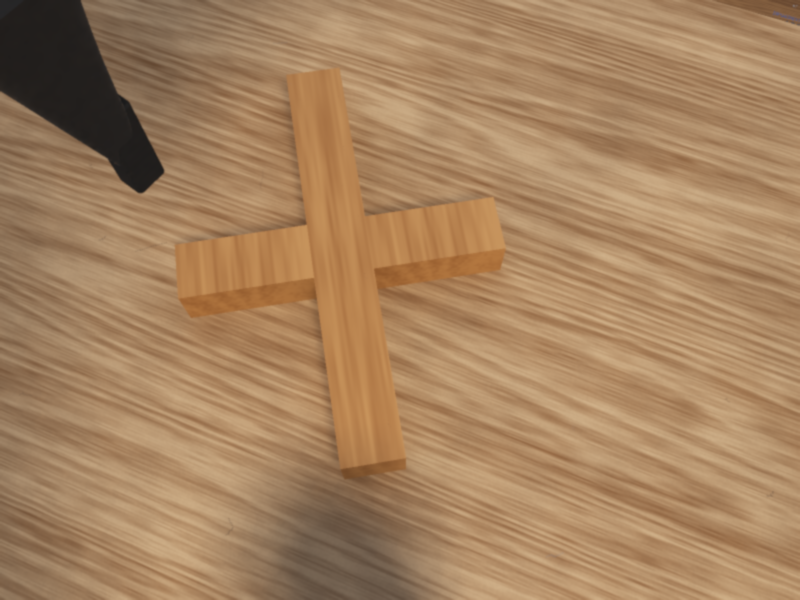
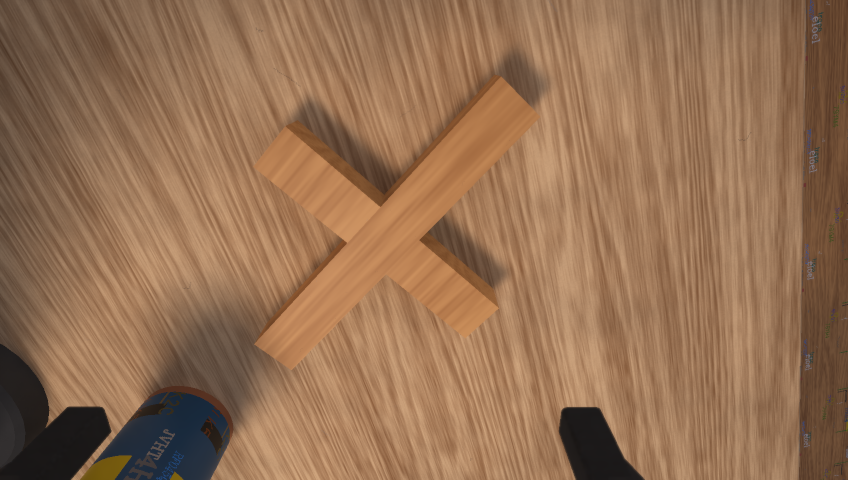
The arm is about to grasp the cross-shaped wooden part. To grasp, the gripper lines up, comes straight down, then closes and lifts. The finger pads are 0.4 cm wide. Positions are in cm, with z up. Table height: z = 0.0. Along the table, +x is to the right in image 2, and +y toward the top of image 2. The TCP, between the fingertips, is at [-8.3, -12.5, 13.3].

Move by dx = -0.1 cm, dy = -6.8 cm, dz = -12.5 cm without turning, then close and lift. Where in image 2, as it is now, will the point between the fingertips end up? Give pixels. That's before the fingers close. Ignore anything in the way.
[386, 347]

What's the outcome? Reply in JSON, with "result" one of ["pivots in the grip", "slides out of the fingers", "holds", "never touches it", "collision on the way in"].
{"result": "collision on the way in"}
